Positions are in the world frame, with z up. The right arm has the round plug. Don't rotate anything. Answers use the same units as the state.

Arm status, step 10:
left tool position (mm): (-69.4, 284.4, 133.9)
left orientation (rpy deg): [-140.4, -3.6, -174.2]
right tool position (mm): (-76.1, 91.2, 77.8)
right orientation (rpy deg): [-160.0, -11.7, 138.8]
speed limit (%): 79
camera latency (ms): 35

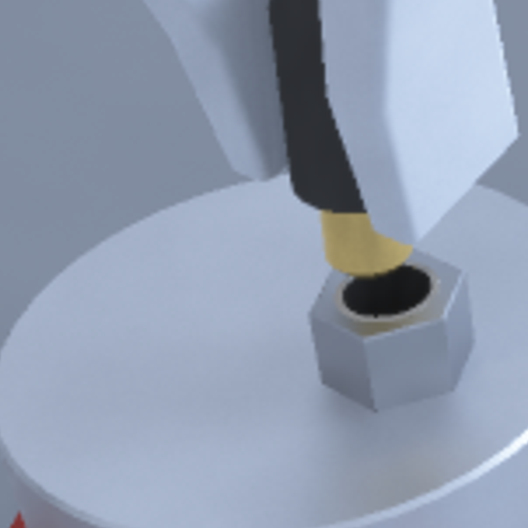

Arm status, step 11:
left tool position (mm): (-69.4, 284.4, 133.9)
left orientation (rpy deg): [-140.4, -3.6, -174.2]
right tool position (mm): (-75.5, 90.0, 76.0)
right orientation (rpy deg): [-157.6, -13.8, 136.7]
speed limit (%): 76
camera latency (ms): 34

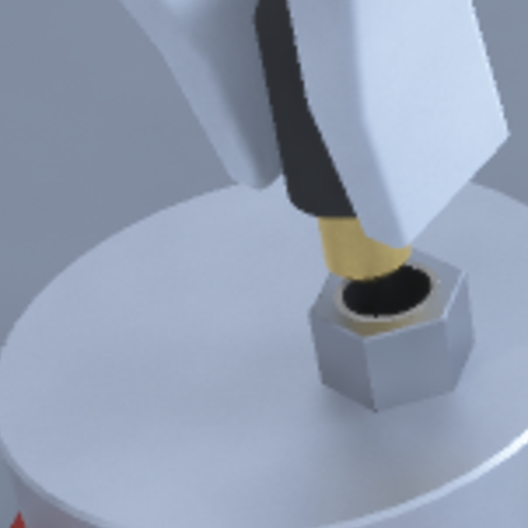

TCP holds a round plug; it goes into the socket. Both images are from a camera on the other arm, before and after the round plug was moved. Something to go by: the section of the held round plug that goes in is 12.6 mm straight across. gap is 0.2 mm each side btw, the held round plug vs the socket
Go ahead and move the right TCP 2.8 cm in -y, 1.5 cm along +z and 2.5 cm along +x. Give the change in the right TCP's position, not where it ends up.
(25.0, -28.0, 15.0)

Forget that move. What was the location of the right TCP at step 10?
(-76.1, 91.2, 77.8)

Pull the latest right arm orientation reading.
[-157.6, -13.8, 136.7]
